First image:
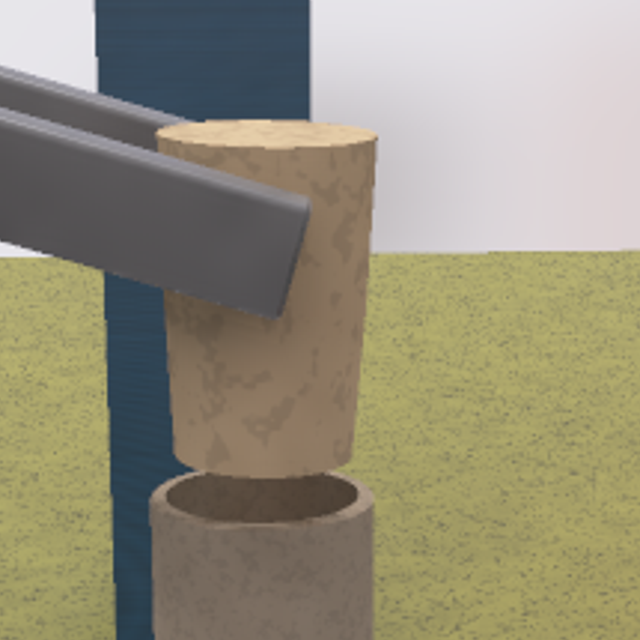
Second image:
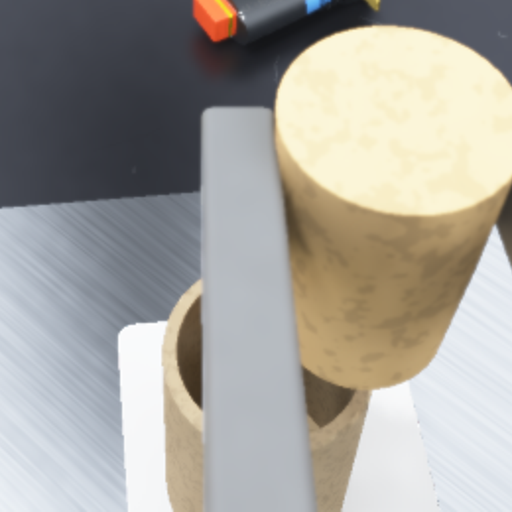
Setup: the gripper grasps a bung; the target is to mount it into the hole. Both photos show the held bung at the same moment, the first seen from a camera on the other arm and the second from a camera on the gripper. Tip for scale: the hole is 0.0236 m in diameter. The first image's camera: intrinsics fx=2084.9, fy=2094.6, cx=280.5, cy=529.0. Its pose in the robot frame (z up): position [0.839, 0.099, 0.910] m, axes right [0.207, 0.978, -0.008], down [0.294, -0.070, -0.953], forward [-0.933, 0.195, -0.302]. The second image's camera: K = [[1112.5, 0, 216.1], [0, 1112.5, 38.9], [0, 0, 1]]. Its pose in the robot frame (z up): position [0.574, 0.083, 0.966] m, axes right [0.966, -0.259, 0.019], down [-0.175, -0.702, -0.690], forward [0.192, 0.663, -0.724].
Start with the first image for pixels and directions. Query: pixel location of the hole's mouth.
(262, 494)
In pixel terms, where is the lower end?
(263, 453)
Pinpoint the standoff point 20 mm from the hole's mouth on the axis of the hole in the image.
(260, 331)
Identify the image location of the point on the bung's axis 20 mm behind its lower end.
(265, 281)
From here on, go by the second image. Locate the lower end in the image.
(359, 311)
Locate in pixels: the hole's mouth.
(269, 349)
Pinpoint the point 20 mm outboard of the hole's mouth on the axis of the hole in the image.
(279, 263)
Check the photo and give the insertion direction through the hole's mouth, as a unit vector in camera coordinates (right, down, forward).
[-0.02, 0.69, 0.72]
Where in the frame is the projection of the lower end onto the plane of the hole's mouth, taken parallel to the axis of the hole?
(352, 344)
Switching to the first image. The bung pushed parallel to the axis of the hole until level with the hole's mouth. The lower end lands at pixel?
(264, 519)
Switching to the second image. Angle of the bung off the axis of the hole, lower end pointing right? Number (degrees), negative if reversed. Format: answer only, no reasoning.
0
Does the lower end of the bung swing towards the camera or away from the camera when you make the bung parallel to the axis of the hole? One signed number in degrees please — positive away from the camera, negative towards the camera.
1
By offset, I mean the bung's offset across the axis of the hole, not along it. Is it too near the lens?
No
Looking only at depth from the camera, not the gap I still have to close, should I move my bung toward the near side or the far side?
Toward the near side.
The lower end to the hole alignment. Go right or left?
left
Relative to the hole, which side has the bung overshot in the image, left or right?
Right
